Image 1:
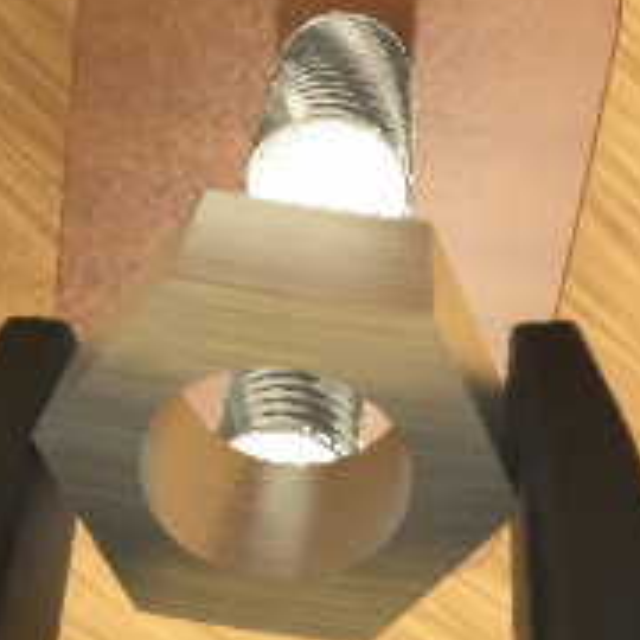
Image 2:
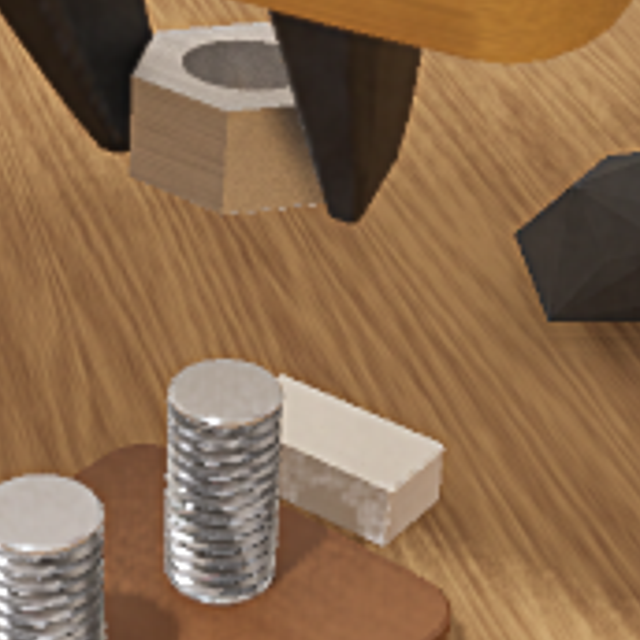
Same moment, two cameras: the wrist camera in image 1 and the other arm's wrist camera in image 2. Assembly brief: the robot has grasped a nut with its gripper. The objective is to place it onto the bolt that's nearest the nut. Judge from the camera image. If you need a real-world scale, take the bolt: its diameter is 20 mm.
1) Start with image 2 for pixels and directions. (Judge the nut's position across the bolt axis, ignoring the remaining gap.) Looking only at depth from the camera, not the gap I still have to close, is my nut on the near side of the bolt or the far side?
It's on the far side.

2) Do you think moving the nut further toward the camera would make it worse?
No

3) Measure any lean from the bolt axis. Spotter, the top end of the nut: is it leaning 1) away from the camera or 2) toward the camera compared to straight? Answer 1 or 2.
1

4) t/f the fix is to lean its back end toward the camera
true

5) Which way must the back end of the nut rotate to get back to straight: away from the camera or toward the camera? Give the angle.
Toward the camera, 3°

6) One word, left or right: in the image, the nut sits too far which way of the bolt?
right

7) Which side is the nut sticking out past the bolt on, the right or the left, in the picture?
right

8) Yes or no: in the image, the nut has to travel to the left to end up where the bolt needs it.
Yes
